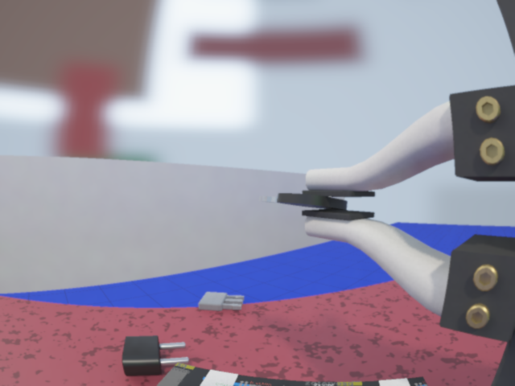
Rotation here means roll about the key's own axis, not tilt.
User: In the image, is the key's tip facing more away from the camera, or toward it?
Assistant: away
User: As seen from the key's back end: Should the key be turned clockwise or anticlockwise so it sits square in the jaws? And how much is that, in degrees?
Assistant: anticlockwise, 8°
